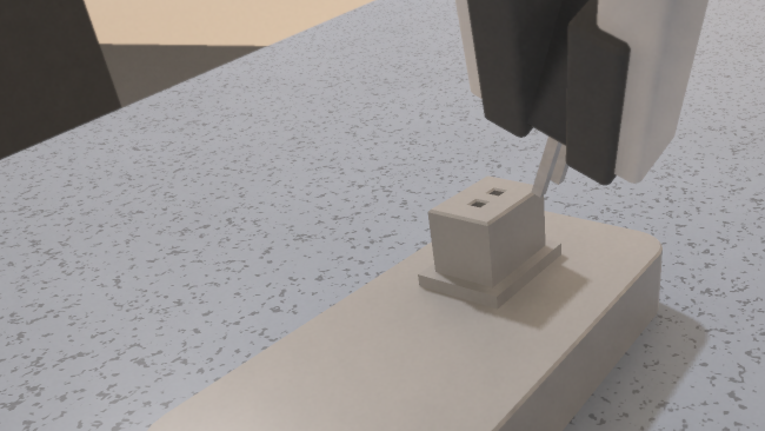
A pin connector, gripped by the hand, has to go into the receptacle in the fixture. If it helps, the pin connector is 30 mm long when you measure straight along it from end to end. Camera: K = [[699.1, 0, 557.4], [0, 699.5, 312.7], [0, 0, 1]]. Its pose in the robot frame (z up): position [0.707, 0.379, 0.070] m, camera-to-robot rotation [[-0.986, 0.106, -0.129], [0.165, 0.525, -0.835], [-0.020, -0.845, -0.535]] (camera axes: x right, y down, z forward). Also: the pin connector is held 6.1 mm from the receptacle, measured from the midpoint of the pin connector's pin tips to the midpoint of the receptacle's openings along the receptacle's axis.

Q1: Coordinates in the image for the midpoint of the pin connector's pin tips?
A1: [547, 186]

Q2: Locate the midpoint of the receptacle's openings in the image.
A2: [487, 197]

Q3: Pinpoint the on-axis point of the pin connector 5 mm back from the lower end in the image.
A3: [557, 155]

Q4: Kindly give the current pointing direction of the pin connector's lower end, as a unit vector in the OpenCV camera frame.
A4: [-0.28, 0.71, 0.65]

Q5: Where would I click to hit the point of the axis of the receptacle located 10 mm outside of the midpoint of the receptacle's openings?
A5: [482, 135]

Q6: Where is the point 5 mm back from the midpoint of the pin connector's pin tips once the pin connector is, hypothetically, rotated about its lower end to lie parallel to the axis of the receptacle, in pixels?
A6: [546, 151]

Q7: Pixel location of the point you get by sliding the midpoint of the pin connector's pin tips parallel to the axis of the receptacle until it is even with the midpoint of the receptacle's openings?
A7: [549, 226]

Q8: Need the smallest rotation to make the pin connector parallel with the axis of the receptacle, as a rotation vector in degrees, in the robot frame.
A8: [12, 16, 0]

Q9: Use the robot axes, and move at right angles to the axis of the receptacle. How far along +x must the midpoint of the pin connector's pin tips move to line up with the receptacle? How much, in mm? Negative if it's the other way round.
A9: +7.9

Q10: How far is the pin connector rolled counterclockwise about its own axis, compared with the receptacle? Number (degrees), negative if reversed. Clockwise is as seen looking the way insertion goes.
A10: 0

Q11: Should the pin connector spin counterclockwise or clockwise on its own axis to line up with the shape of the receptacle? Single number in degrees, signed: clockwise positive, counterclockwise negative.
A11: 0

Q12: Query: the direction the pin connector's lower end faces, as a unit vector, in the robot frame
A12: [0.27, -0.21, -0.94]

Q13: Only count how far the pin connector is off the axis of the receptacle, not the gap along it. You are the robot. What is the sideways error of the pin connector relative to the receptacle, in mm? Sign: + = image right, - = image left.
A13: +9.0 mm

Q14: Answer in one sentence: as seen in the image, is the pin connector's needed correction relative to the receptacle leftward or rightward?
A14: Its needed correction is leftward.

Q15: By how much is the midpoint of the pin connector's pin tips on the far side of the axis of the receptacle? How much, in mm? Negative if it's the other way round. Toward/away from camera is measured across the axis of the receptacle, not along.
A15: -11.8

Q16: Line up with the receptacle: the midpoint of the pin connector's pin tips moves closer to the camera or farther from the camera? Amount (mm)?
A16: 11.8 mm farther

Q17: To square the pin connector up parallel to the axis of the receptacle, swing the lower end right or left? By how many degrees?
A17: 17 degrees right

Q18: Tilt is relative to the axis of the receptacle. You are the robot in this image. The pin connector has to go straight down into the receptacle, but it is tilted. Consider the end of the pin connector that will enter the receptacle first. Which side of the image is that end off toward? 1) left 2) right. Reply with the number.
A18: 1

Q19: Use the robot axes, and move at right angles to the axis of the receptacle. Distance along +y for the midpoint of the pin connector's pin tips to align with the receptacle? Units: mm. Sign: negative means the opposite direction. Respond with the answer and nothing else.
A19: -12.6

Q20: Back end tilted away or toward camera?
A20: toward

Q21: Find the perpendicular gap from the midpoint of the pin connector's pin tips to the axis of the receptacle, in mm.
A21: 14.9
